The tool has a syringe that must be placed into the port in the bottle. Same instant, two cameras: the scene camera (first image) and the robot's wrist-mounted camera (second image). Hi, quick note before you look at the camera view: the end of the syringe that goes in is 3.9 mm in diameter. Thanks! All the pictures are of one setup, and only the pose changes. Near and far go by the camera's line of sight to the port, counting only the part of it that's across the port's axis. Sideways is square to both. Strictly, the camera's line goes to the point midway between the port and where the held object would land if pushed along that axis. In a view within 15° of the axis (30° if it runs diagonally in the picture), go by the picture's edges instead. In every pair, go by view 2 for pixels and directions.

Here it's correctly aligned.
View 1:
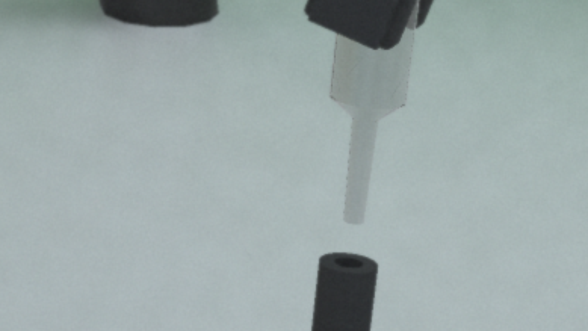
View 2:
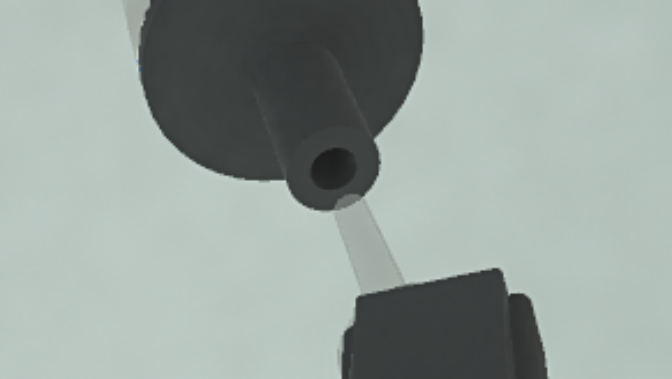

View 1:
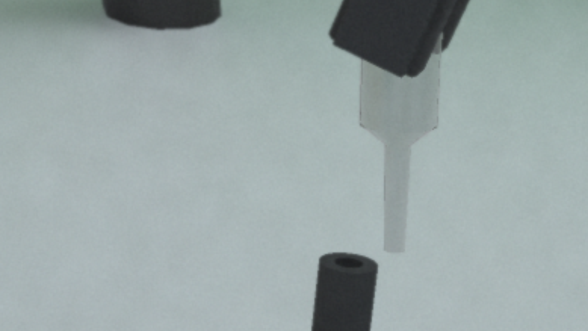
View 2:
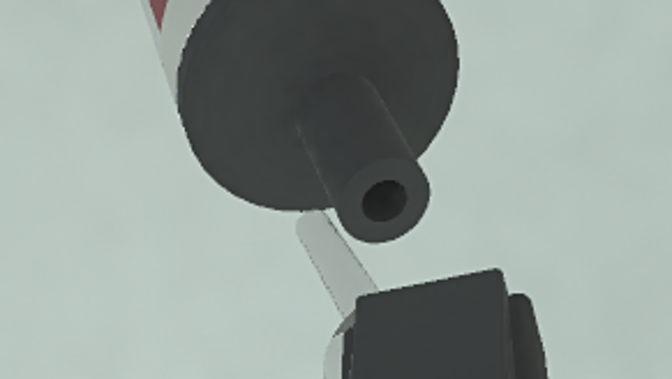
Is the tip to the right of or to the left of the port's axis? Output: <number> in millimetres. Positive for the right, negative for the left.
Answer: -6.9
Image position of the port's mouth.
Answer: [384, 201]
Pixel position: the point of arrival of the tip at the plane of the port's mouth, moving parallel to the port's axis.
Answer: [299, 195]

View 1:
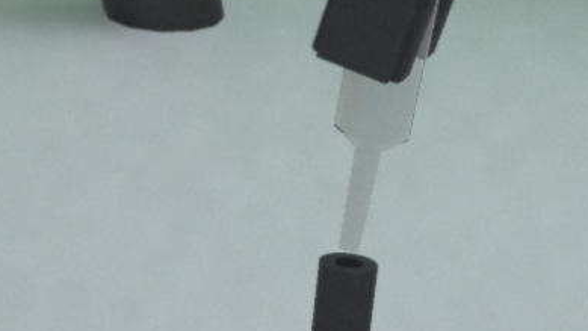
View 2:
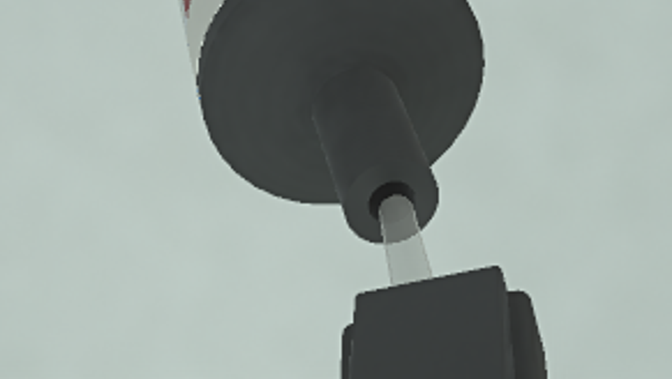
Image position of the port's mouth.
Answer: [391, 202]
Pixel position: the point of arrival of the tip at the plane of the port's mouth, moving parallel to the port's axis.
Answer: [389, 193]

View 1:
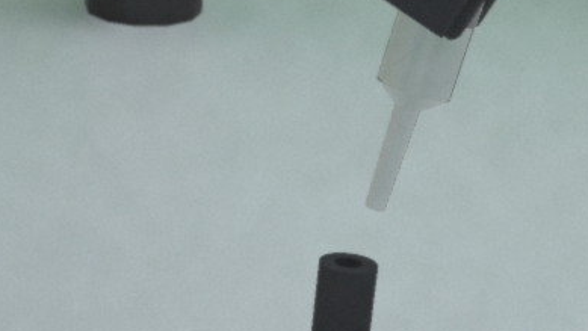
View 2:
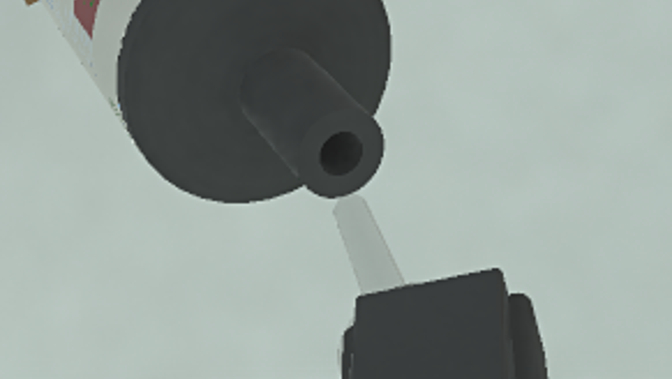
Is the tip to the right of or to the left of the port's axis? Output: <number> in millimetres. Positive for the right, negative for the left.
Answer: -2.8
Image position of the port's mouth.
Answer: [341, 153]
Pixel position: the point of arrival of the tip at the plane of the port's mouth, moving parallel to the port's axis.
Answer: [312, 166]

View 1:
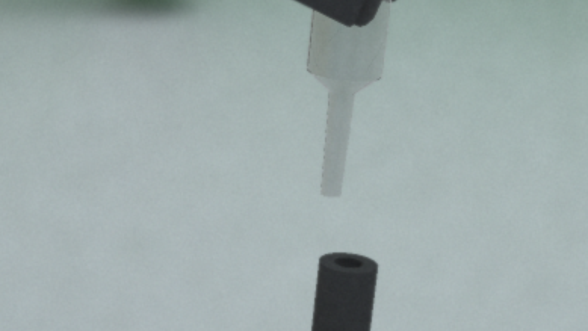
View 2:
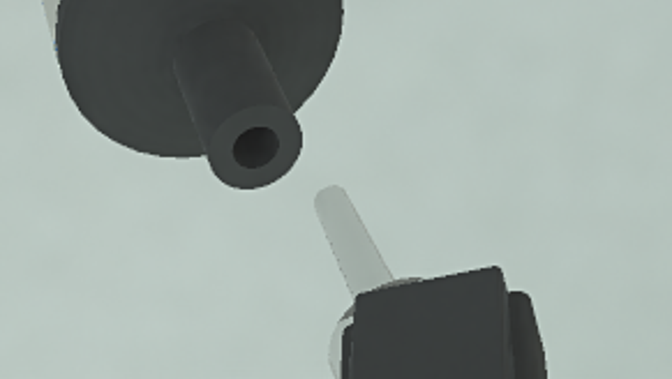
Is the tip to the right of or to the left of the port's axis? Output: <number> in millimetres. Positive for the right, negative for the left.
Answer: +4.1
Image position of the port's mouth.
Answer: [256, 147]
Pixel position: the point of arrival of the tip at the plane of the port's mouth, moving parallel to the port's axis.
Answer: [301, 141]
